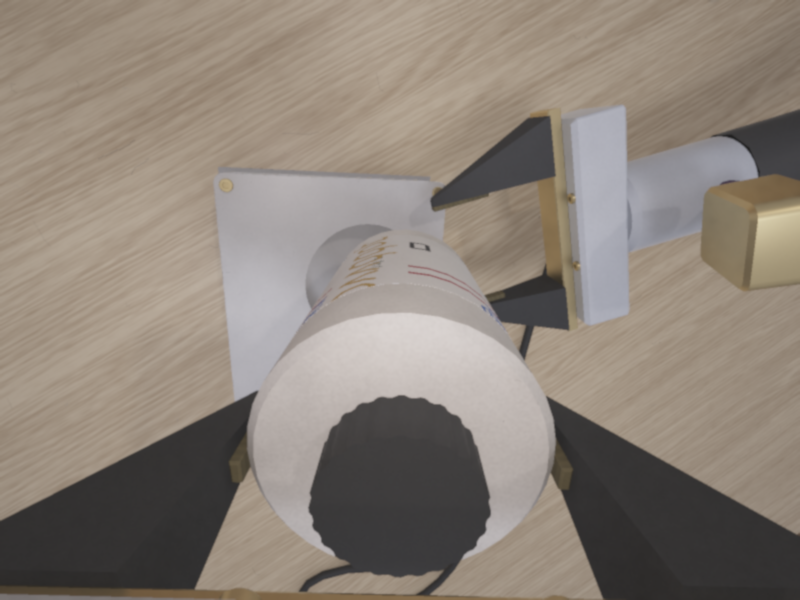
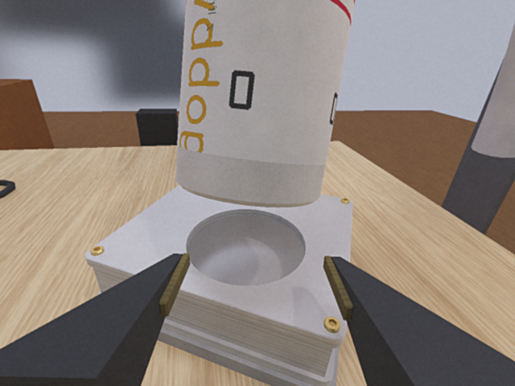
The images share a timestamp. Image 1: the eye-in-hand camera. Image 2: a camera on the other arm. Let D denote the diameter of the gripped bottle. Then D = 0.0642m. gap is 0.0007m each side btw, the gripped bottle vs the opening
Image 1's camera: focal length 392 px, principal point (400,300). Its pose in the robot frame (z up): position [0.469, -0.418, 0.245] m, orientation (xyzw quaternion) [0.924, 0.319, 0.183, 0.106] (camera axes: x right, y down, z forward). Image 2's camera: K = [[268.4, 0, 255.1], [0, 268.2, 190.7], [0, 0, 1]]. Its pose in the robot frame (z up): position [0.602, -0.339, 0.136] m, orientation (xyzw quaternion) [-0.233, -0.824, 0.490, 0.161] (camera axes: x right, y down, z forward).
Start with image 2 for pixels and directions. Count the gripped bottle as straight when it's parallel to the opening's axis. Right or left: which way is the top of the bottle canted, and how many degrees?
Right, 5 degrees
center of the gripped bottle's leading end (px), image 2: (248,188)
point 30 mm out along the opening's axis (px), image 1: (379,301)
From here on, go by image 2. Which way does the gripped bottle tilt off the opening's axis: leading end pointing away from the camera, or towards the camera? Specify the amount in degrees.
16° towards
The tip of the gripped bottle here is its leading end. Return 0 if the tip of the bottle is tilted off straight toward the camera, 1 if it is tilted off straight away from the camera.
0
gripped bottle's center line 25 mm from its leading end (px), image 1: (402,318)
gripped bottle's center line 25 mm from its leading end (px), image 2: (254,132)
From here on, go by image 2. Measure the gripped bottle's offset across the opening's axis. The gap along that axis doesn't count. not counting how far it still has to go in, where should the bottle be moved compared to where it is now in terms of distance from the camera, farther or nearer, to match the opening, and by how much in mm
farther, 10 mm
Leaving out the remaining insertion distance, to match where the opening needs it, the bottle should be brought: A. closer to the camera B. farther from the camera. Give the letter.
B
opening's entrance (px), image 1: (366,284)
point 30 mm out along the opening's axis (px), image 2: (247,192)
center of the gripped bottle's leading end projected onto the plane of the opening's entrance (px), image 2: (246,252)
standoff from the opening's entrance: 38 mm
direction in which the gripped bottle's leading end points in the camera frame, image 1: [0.01, -0.32, 0.95]
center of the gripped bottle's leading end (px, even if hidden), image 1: (403,298)
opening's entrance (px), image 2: (246,240)
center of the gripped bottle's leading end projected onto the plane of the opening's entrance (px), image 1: (384,277)
